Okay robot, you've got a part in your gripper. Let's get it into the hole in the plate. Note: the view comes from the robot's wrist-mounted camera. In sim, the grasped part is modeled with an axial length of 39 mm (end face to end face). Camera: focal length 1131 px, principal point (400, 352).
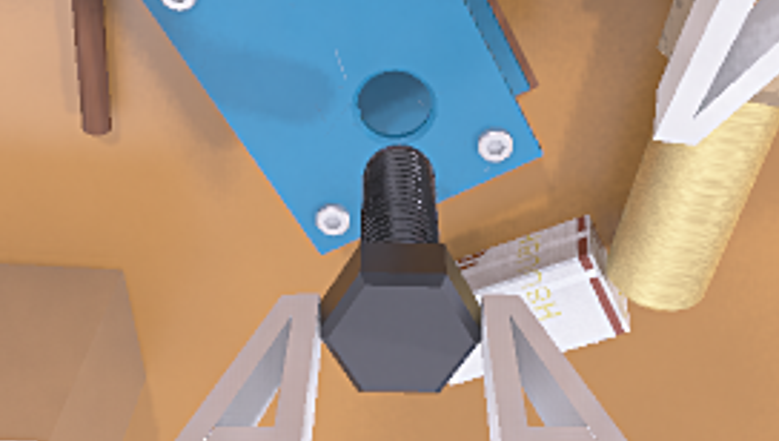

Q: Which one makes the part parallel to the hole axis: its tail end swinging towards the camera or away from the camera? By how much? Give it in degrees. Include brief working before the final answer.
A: If it were straight, the part would be seen about 31° from end-on
It's seen about 26° from end-on
Its tail end leans 31 - 26 = 5° towards the camera, so its leading end points away from the camera
So: away, 5 degrees
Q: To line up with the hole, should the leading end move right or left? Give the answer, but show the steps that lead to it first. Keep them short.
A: Leading end at (399, 176), hole at (394, 108)
Gap along the axis ≈ 19.5 mm
Pushed straight in, it lands at (399, 108)
Its miss has a component of 4.9 px right
Scale that way ≈ 6.74 px/mm
Offset = 4.9 / 6.74 = 0.7 mm
So: left
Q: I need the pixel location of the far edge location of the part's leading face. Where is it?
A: (398, 207)
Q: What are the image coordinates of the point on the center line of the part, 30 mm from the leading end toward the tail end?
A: (400, 295)
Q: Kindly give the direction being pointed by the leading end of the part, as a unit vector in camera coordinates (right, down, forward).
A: [-0.01, -0.58, 0.82]
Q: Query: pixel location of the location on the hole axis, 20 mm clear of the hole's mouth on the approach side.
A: (393, 178)
